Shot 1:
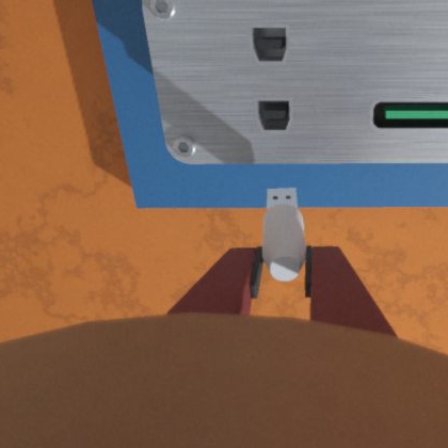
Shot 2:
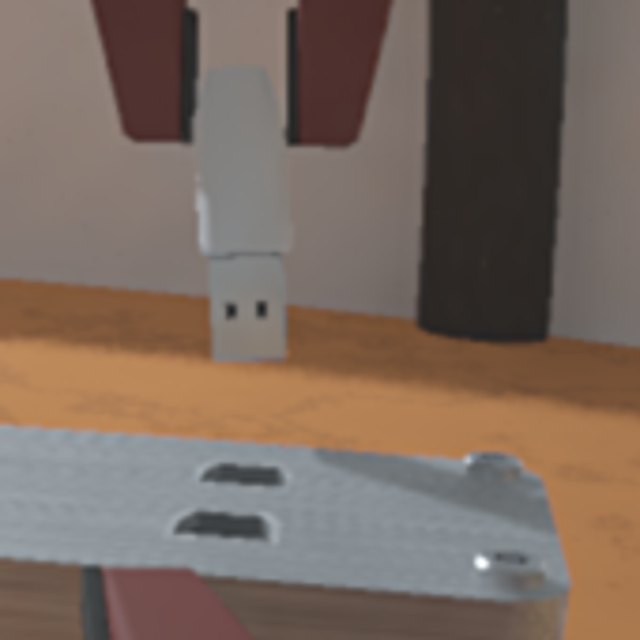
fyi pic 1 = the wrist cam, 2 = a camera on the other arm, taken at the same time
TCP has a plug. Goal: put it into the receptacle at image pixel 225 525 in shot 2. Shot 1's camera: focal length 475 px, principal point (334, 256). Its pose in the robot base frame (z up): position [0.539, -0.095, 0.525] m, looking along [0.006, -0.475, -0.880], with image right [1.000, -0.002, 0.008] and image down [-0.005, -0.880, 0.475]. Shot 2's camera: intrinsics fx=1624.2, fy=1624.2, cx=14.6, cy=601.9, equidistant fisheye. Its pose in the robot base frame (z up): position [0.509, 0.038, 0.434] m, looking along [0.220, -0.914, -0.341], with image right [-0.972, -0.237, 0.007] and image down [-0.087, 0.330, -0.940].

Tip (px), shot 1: (282, 199)
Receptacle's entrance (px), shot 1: (269, 44)
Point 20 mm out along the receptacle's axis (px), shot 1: (259, 52)
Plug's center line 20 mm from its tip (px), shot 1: (283, 237)
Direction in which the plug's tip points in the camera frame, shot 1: [-0.11, -0.57, 0.81]
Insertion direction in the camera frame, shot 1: [-0.01, -0.48, 0.88]
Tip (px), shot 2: (252, 358)
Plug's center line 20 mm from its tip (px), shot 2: (242, 184)
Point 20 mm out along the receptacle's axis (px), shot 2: (234, 311)
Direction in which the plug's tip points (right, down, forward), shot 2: [0.06, 0.98, 0.21]
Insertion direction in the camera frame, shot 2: [-0.01, 0.94, 0.34]
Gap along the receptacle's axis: 0.8 cm
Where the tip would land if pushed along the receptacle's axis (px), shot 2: (249, 425)
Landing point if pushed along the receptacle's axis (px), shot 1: (284, 189)
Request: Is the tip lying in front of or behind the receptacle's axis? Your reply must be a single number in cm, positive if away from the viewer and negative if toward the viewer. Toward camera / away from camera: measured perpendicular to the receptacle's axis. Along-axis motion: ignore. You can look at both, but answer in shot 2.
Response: 4.0
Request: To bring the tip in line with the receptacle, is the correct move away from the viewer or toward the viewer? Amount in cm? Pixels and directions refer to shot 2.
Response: 4.0 cm toward
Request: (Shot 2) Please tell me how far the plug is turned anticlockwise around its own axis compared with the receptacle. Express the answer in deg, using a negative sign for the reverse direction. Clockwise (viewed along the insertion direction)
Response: 0
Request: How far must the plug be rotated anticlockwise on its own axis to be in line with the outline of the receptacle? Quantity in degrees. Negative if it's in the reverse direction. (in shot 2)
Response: 0
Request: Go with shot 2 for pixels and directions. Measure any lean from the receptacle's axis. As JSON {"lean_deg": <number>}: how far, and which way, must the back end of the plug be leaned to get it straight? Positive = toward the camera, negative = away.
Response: {"lean_deg": 7}
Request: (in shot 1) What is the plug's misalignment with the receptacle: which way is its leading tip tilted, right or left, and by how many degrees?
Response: Left, 6 degrees
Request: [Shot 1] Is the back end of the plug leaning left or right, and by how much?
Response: Right, 6°
